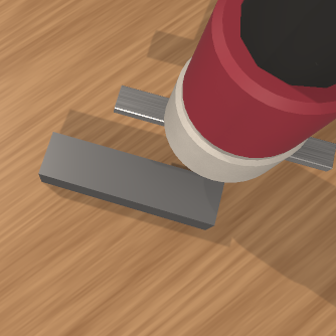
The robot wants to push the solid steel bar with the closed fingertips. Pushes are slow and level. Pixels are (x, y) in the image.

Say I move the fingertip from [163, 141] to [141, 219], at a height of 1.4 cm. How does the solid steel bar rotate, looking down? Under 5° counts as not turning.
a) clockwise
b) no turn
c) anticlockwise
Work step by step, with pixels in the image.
In the image, it goes mostly down.
The center of mass is at [129, 181].
The push's line passes right of the center of mass.
Pushing down, right of the center of mass, turns it clockwise.
Answer: a
